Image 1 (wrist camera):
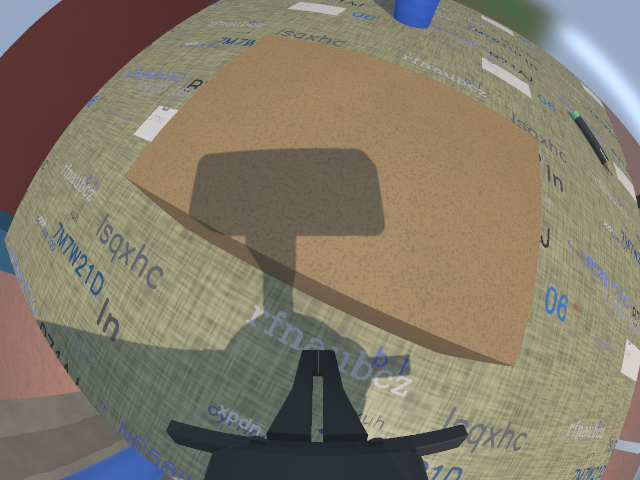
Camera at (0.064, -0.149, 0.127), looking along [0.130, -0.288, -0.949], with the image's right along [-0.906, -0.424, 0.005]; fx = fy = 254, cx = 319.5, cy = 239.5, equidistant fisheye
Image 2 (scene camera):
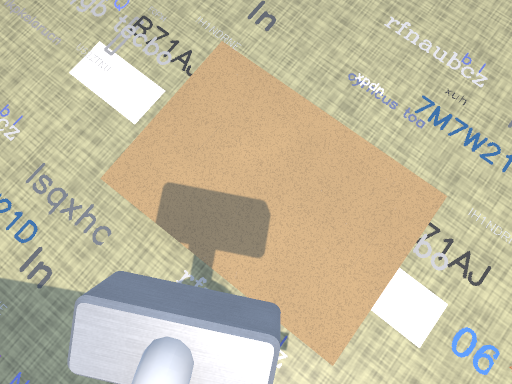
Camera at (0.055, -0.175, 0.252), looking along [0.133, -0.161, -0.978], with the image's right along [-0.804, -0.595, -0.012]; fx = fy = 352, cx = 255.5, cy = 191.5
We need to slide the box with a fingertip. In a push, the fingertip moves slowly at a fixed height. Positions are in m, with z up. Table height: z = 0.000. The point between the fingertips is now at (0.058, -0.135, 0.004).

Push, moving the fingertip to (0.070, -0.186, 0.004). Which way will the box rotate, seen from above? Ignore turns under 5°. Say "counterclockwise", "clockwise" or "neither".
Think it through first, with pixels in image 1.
The push goes from (318, 352) to (338, 248).
In image 1, it goes mostly up.
The center of mass is at (355, 175). Projected to the push's height, it's at (349, 199).
The push's line passes through the center of mass.
Pushing up, through the center of mass, slides it with almost no turn.
Answer: neither
